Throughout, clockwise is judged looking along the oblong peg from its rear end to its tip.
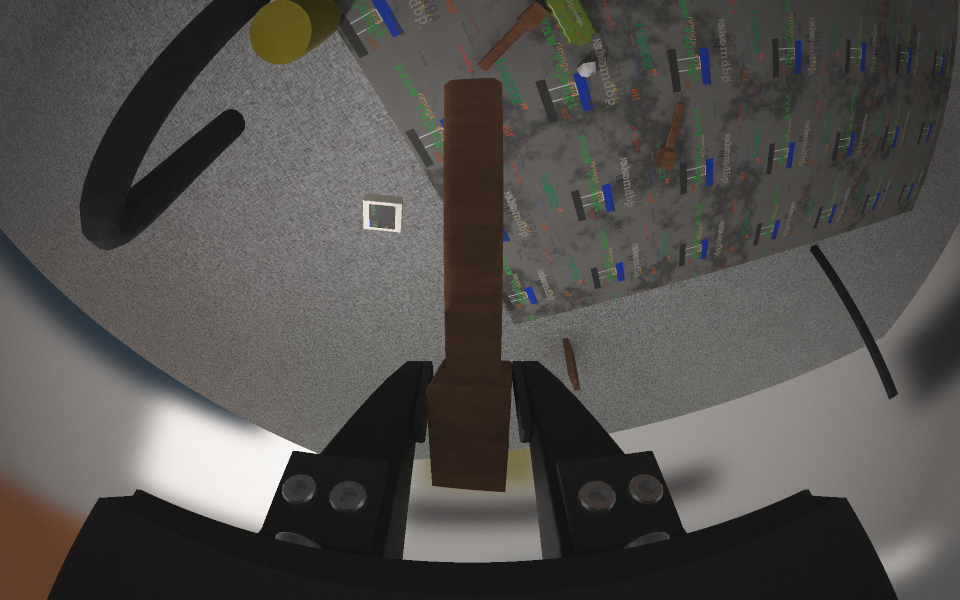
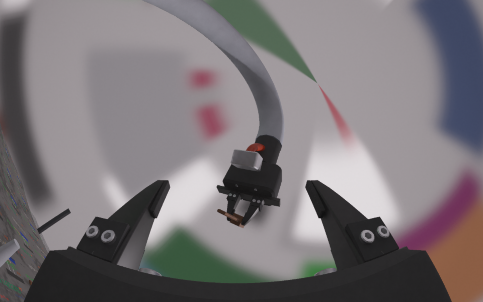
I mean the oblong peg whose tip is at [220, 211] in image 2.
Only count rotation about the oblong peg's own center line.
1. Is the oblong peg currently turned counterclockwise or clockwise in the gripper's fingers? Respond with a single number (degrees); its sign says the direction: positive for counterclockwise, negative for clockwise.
7

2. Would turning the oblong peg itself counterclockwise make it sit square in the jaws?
no

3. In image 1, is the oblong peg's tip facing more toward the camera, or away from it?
away
